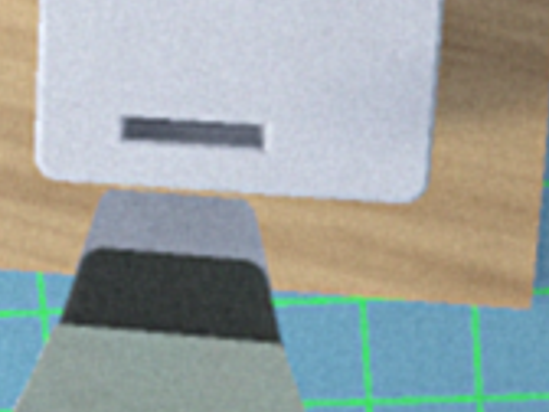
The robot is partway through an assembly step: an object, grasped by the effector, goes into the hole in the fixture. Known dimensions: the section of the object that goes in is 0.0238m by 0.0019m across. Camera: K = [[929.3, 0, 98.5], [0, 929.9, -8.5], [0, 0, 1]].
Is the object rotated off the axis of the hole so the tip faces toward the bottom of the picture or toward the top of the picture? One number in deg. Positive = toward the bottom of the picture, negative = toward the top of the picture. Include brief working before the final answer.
Tip at [177, 196]
30 mm back along its center line: [173, 259]
If it were straight, that would be at [175, 268]
The difference has a component of 9.5 px toward the top of the picture
At about 7.41 px/mm, that's 9.5 / 7.41 = 1.3 mm
Its back end leans asin(1.3 / 30) = 2° that way, so its tip points toward the bottom of the picture
Answer: 2
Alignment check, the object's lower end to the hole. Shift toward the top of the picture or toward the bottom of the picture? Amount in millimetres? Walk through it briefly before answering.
Tip at [177, 196], hole at [194, 133]
Gap along the axis ≈ 22.5 mm
Pushed straight in, it lands at [178, 158]
Its miss has a component of 25.8 px toward the bottom of the picture
Scale that way ≈ 5.26 px/mm
Offset = 25.8 / 5.26 = 4.9 mm
Answer: Up, 4.9 mm
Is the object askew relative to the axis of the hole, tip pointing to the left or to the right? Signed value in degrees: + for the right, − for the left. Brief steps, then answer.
Tip at [177, 196]
30 mm back along its center line: [173, 259]
If it were straight, that would be at [175, 268]
The difference has a component of 1.5 px to the left
At about 7.69 px/mm, that's 1.5 / 7.69 = 0.2 mm
Its back end leans asin(0.2 / 30) = 0° that way
Answer: 0
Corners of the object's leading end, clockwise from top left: [110, 188], [245, 198], [244, 204], [110, 194]
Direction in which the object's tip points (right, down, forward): [0.10, -0.05, 0.99]
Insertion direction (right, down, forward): [0.09, -0.10, 0.99]
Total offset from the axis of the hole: 5.7 mm
